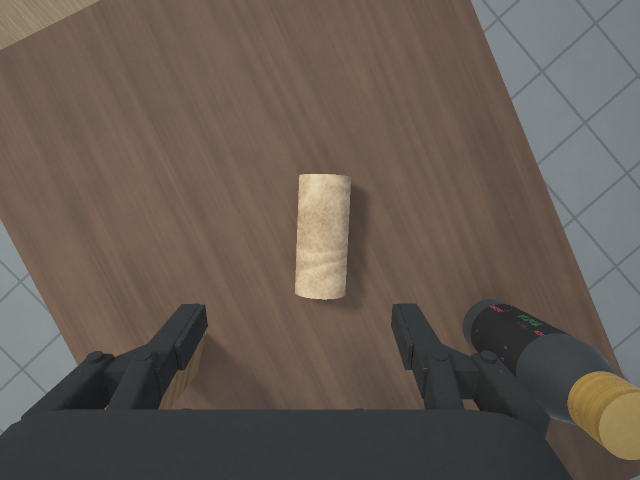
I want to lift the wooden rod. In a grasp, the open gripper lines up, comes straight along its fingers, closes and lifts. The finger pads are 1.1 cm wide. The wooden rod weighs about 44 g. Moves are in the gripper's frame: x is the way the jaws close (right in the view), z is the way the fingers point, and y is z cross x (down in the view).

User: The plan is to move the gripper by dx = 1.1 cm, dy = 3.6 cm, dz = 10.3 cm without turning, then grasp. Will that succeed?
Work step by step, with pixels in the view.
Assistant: Open fingertips: (271, 282) and (377, 281)
Their height above the table: 0.5 cm
Way in: clear.
The fingers overlap it by 2.9 cm from their tips.
Width at the pads: 3.3 cm
Once gripped, the pads press on it head-on.
Weight: about 44 g
Center of mass: (322, 235)
The pads can hold that.
Answer: Yes

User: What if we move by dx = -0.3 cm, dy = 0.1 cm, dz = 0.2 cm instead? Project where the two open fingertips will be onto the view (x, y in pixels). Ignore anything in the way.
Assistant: (201, 314) and (382, 314)

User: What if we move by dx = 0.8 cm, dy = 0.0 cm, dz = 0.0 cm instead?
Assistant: (227, 315) and (411, 314)

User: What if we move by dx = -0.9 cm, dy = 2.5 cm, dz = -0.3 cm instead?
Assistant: (191, 369) and (368, 369)

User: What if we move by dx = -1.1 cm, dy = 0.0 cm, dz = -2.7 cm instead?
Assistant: (150, 356) and (371, 356)

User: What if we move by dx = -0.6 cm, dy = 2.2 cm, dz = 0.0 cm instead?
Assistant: (198, 358) and (374, 358)

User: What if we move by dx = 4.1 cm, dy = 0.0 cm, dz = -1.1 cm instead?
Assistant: (304, 329) and (503, 329)

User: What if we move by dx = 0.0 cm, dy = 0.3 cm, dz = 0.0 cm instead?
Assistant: (207, 321) and (391, 321)

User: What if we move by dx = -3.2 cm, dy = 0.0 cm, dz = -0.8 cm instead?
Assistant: (118, 326) and (312, 326)
